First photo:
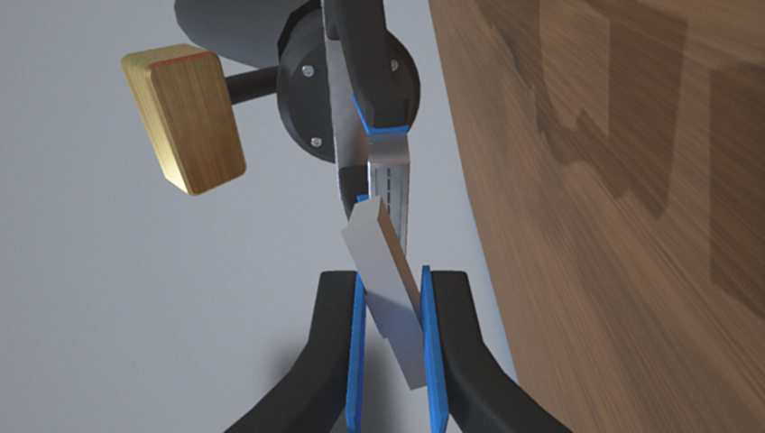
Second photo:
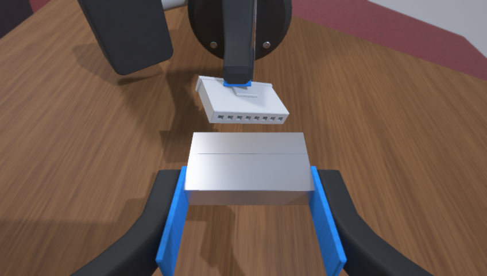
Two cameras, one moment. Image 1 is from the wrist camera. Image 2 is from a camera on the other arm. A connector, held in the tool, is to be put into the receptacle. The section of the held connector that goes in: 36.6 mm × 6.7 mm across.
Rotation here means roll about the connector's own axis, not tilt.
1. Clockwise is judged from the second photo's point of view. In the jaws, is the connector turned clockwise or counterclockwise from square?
Clockwise

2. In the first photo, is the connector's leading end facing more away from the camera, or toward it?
Away
